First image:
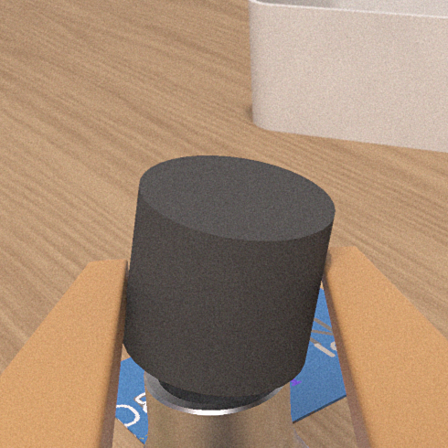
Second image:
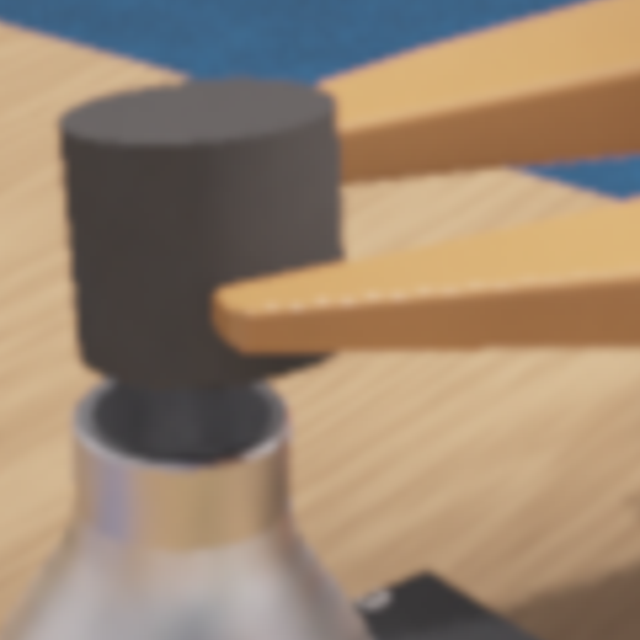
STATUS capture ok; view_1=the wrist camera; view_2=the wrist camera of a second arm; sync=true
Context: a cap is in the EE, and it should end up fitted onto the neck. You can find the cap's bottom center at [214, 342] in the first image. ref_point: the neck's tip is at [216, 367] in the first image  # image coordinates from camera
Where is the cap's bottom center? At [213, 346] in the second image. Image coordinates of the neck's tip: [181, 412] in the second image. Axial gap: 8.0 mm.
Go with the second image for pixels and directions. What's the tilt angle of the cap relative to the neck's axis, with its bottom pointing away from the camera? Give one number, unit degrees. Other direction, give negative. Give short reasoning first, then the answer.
Bottom at [213, 346]
20 mm back along its center line: [202, 180]
If it were straight, that would be at [213, 190]
The difference has a component of 12.6 px away from the camera
At about 3.61 px/mm, that's 12.6 / 3.61 = 3.5 mm
Its rear end leans asin(3.5 / 20) = 10° that way, so its bottom points toward the camera
=> -10
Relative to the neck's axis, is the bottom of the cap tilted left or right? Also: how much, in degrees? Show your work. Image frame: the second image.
Bottom at [213, 346]
20 mm back along its center line: [202, 180]
If it were straight, that would be at [213, 190]
The difference has a component of 11.4 px left
At about 8.74 px/mm, that's 11.4 / 8.74 = 1.3 mm
Its rear end leans asin(1.3 / 20) = 4° that way, so its bottom points right
=> right, 4 degrees
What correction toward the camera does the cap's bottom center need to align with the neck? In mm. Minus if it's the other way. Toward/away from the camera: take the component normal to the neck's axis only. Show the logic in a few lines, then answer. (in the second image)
The second image: bottom at [213, 346], neck at [181, 412]
The first image: bottom at [214, 342], neck at [216, 367]
Let g be the gap along the axis, d the offset away from the second image's camera, and s the offset to the right in the second image
s ≈ 3.7 mm
In the second image it looks 7.7 mm out along the axis: 0.88 g + 0.48 d = 7.7
In the first image it looks -0.1 mm across the axis (right is positive): 0.93 d - 0.36 s = -0.1
Solving: g = 8.0 mm, d = 1.3 mm
=> 1.3
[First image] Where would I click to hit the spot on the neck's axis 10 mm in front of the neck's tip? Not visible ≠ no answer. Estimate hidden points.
[213, 320]
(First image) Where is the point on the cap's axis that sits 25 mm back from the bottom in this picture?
[235, 212]
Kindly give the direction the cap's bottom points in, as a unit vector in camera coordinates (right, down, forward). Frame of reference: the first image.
[-0.15, 0.91, 0.39]
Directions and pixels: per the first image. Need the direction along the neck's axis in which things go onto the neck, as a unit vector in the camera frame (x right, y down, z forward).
[0.04, 0.91, 0.41]
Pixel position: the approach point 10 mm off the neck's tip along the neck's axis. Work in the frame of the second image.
[181, 337]
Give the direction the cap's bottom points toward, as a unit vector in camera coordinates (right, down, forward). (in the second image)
[0.08, 0.93, 0.36]
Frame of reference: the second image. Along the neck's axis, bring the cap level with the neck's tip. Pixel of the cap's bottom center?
[213, 406]
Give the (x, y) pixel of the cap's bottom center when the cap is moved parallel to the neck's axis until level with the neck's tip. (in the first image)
[217, 380]
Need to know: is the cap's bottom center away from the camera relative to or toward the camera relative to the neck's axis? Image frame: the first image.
toward
